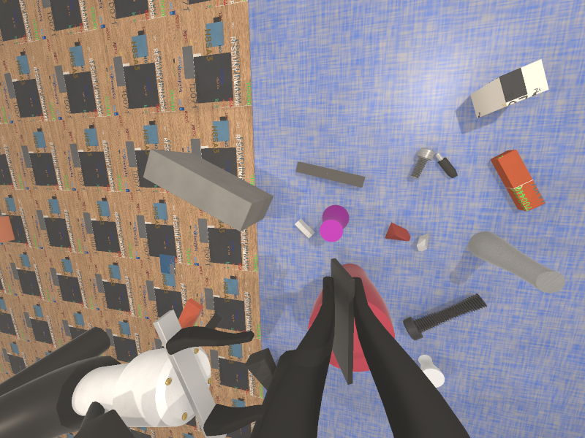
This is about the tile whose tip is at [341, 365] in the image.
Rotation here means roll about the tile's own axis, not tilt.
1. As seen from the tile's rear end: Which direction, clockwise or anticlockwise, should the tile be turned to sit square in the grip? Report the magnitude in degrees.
clockwise, 20 deg
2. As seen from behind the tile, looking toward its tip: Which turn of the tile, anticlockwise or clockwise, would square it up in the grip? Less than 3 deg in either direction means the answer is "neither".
clockwise
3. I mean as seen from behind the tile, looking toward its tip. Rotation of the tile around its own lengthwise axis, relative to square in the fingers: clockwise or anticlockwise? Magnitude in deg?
anticlockwise, 20 deg
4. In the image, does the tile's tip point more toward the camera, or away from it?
away
